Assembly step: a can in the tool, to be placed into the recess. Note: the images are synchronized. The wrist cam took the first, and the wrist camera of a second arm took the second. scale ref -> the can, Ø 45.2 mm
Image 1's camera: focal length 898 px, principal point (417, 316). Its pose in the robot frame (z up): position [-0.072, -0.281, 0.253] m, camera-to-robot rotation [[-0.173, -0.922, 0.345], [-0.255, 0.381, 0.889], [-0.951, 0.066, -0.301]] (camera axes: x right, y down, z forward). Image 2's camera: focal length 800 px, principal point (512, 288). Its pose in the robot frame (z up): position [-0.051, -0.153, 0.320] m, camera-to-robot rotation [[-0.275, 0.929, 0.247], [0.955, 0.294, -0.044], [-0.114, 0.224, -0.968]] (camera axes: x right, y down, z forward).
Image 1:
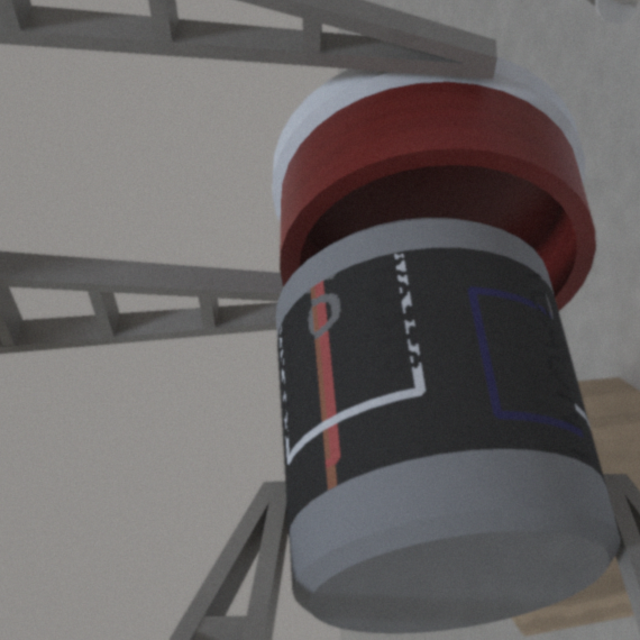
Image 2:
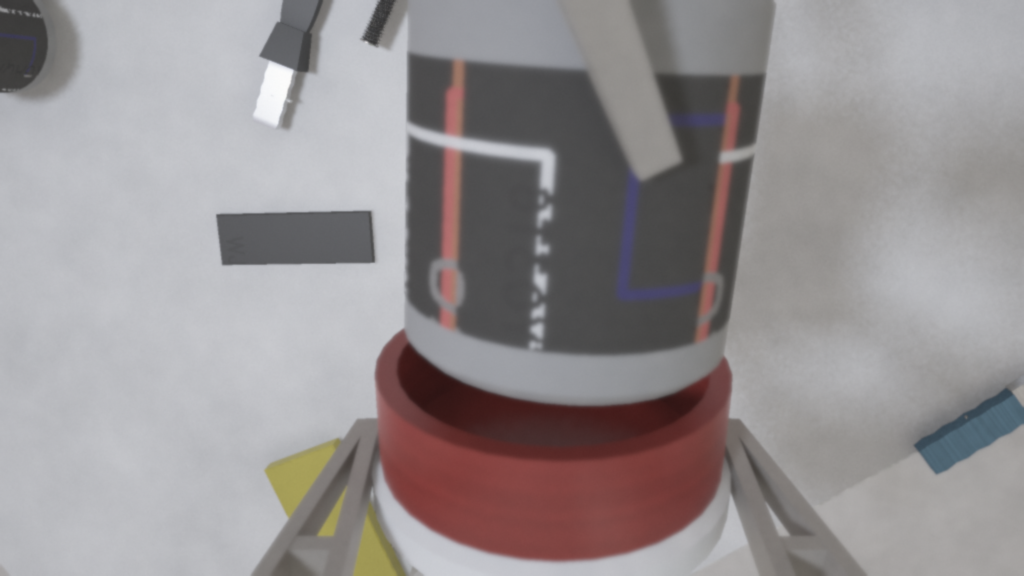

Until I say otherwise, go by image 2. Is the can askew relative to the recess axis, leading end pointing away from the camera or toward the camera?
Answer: Toward
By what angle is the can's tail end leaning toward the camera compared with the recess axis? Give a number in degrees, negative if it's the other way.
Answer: -3.8
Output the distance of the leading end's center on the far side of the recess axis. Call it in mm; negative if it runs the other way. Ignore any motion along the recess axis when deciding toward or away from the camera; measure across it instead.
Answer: -4.8
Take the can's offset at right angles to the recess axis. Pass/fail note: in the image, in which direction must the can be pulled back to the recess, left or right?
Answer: Left
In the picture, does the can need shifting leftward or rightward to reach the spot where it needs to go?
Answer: It needs shifting leftward.
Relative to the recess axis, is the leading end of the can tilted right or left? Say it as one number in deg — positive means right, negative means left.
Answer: -2.8
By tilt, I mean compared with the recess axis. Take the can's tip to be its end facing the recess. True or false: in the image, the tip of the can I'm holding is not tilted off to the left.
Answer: False
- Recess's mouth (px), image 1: (438, 267)
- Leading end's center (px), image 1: (412, 299)
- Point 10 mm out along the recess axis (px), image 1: (444, 314)
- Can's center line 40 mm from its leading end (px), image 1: (450, 527)
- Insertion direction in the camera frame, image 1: [-0.08, -0.79, 0.60]
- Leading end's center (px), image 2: (562, 339)
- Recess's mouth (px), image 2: (551, 360)
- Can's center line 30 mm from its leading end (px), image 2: (578, 129)
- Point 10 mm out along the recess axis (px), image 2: (553, 299)
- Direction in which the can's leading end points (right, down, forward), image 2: [-0.05, 0.95, 0.32]
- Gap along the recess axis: 5.8 mm
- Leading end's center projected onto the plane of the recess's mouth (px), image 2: (561, 375)
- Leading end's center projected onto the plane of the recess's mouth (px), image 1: (410, 272)
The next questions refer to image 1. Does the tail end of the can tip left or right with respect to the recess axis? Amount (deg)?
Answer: Right, 3.1°
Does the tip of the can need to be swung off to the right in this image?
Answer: Yes.
